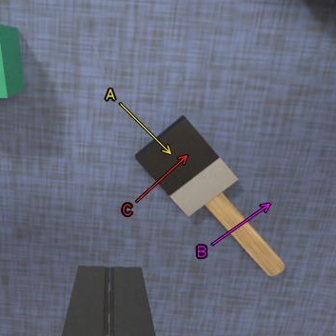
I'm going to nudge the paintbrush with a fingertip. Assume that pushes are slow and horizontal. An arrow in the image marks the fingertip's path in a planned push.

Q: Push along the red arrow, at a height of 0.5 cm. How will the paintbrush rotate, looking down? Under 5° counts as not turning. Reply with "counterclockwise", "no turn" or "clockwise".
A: clockwise
